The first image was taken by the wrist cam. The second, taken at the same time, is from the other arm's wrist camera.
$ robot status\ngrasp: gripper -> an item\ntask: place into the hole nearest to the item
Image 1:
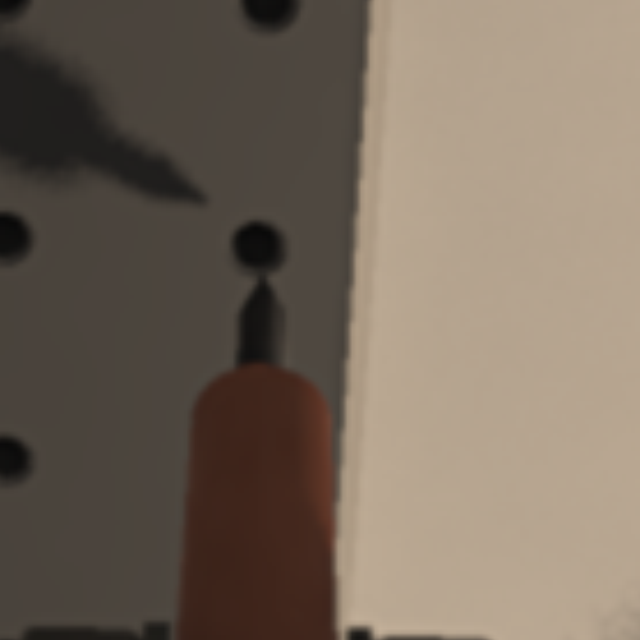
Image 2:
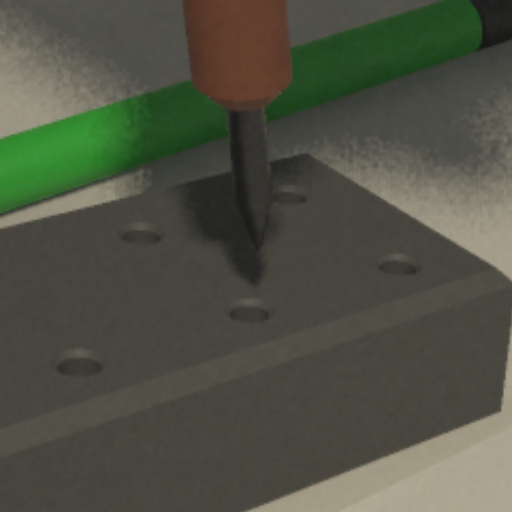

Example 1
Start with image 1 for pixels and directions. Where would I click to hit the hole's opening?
(255,247)
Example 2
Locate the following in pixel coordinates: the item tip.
(263,278)
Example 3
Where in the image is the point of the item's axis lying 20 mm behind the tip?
(260,432)
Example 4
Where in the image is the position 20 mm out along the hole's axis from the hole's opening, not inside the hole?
(251,359)
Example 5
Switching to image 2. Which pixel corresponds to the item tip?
(258,249)
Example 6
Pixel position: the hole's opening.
(249,310)
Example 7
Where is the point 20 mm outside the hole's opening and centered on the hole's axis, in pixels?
(251,130)
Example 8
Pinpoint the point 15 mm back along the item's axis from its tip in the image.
(245,114)
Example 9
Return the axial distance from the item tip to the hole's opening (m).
0.0072 m
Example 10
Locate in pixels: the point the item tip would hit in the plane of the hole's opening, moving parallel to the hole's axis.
(257,311)
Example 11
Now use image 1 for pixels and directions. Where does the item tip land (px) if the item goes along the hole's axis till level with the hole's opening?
(263,241)
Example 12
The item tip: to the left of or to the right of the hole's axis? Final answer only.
Right
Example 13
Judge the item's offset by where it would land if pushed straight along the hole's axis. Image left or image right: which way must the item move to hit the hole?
Image left
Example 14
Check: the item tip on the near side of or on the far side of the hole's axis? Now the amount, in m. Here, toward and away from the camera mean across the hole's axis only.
Near side, 0.0006 m
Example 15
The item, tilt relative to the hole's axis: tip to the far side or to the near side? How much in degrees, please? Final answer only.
Near side, 7°
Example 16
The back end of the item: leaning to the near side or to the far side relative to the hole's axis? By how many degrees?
Far side, 7°
